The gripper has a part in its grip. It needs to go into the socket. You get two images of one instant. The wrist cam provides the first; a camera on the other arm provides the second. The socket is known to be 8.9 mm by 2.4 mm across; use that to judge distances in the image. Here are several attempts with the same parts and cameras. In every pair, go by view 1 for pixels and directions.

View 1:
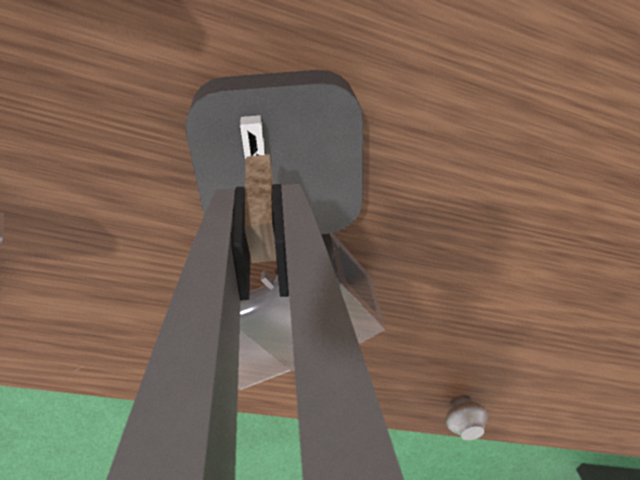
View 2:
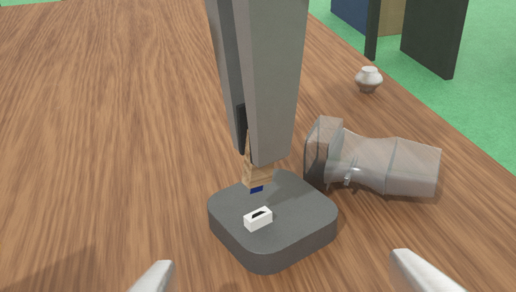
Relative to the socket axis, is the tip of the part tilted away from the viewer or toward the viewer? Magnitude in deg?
10.1° toward
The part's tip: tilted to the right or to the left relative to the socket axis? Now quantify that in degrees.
0.5° left
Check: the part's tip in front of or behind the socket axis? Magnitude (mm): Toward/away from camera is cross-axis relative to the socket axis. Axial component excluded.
0 mm
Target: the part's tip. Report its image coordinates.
(260, 162)
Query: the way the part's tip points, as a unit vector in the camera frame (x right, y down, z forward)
[-0.09, -0.72, 0.69]

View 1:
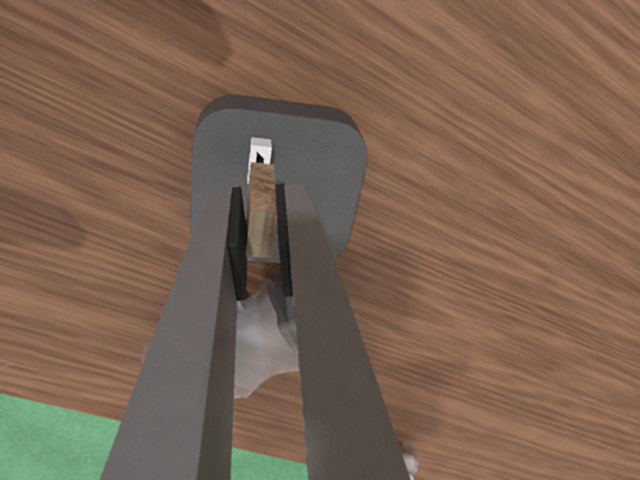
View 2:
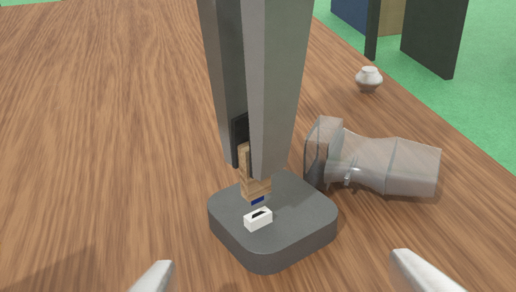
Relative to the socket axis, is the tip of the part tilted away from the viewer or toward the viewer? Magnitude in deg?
0.4° away
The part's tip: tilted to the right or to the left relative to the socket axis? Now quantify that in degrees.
0.1° right
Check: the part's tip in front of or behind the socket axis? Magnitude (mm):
0 mm
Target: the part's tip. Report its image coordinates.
(259, 175)
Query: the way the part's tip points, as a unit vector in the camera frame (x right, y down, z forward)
[-0.12, -0.55, 0.83]

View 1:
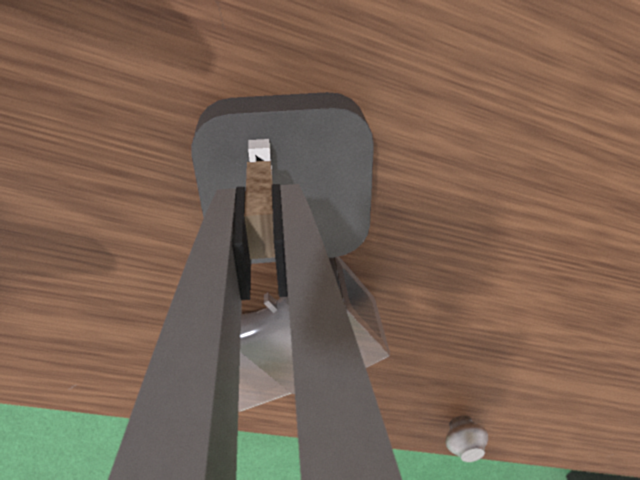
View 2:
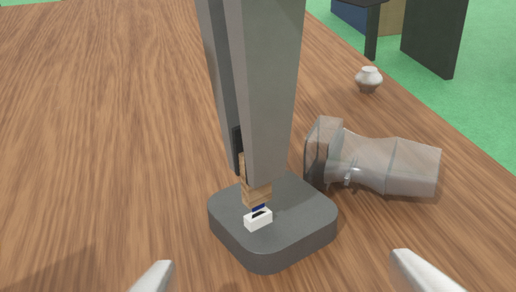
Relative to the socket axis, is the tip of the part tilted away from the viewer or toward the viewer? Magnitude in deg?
0.0°
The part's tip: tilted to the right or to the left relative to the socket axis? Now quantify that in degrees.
0.0°
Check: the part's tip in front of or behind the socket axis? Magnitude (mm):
0 mm
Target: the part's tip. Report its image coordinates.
(260, 173)
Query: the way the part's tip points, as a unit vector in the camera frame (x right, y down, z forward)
[-0.10, -0.58, 0.81]

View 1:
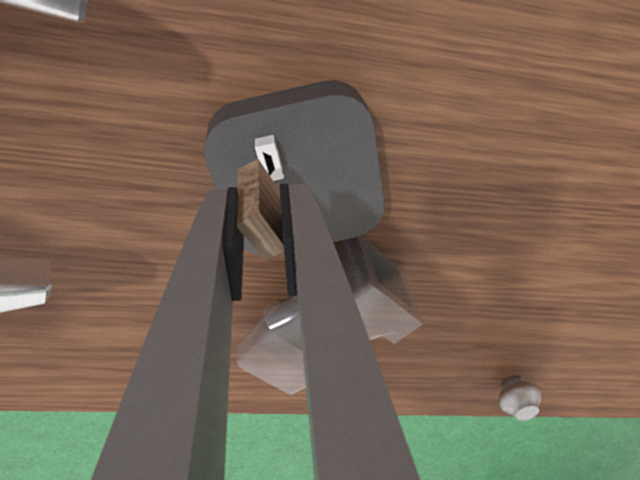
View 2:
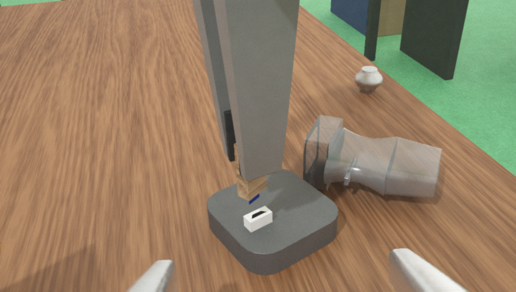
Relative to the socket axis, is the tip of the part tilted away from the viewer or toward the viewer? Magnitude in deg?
0.0°
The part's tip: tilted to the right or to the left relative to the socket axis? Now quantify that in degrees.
0.0°
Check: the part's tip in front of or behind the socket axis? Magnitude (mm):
3 mm in front
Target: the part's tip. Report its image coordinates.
(260, 172)
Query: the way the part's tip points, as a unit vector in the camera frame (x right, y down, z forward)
[-0.11, -0.59, 0.80]

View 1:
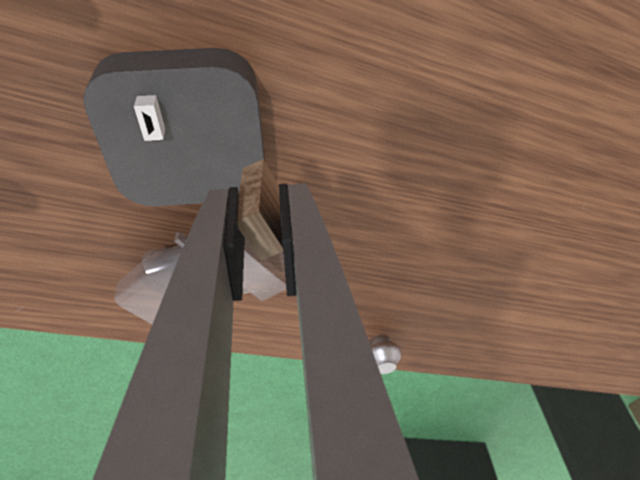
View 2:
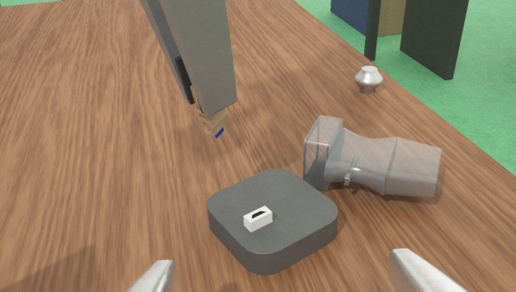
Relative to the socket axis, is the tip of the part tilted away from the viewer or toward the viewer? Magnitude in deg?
9.5° away
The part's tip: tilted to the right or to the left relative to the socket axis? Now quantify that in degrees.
4.9° right
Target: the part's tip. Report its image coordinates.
(264, 173)
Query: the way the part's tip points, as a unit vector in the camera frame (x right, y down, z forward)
[-0.06, -0.58, 0.81]

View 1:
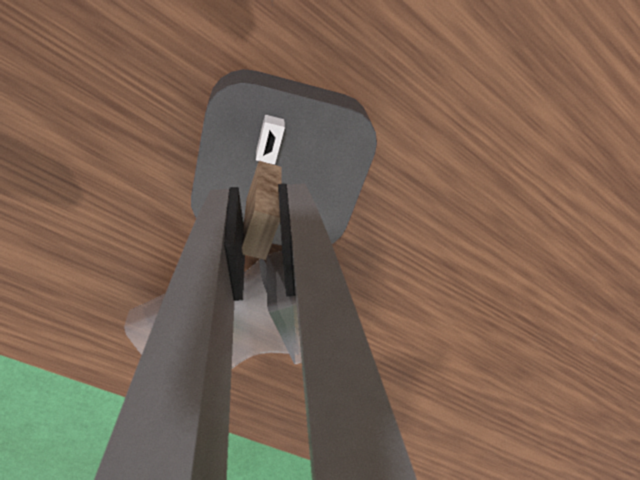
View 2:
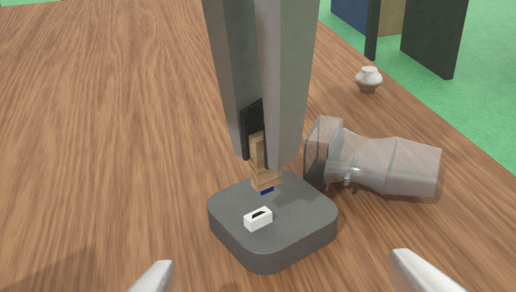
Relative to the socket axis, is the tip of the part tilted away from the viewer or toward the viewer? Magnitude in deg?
1.3° away
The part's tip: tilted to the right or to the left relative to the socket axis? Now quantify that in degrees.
1.6° right
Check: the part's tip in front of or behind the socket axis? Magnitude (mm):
5 mm behind
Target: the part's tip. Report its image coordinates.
(264, 174)
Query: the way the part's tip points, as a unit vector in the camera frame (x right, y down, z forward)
[-0.06, -0.56, 0.83]
